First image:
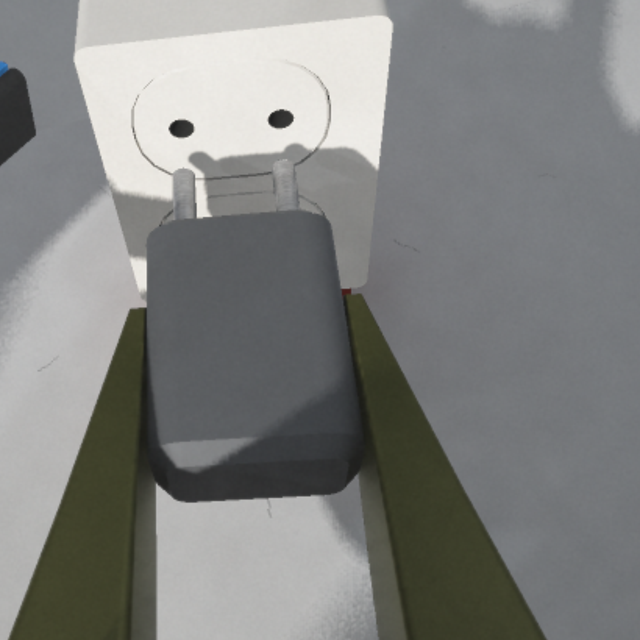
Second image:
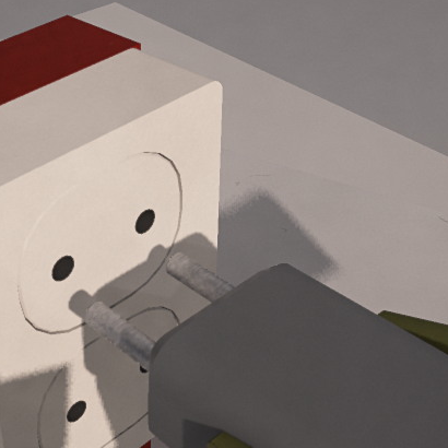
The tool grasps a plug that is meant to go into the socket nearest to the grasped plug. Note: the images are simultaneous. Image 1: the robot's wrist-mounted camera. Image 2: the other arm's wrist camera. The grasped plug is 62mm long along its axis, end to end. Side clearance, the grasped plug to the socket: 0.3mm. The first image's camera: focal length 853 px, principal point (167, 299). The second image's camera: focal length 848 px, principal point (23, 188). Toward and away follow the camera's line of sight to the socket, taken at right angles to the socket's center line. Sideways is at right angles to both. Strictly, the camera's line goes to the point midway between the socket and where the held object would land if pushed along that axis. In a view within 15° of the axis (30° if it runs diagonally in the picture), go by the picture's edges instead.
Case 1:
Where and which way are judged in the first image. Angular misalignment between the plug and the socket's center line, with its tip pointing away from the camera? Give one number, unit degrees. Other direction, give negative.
-1.8
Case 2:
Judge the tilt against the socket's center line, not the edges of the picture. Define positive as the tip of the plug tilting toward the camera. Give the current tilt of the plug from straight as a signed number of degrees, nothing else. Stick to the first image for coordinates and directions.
1.8
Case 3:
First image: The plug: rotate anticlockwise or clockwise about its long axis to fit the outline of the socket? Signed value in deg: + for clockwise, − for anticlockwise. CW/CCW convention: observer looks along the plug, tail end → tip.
-1.3
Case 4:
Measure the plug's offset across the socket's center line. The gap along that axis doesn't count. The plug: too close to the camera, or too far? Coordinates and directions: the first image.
Too far
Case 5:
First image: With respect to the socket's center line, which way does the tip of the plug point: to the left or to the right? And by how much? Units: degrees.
left, 0.9°
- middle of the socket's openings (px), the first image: (230, 124)
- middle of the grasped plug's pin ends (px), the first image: (232, 169)
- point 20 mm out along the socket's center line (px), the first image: (235, 203)
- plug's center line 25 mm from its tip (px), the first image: (241, 277)
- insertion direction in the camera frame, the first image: [0.00, -0.82, 0.57]
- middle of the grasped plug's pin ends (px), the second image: (134, 286)
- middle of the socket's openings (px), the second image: (105, 244)
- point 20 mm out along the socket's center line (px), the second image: (190, 299)
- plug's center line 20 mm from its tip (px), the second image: (224, 349)
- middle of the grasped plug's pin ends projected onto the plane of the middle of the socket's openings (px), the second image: (105, 266)
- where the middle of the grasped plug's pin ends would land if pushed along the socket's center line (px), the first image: (231, 142)
